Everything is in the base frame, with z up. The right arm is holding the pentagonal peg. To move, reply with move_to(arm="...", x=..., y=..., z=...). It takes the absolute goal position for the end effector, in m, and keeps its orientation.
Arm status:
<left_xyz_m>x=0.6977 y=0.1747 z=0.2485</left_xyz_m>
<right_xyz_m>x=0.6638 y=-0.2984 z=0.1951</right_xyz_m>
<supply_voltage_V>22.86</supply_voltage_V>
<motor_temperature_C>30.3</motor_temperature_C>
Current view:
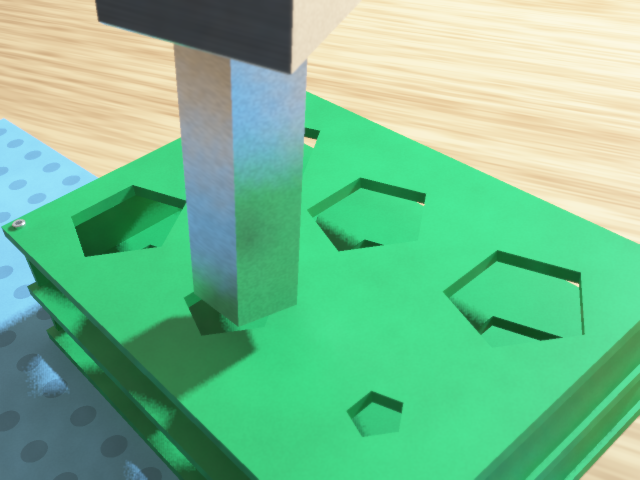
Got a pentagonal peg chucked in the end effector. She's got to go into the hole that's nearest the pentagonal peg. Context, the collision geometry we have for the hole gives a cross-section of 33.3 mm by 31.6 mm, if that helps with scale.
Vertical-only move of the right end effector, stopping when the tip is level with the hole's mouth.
move_to(arm="right", x=0.6638, y=-0.2984, z=0.1824)
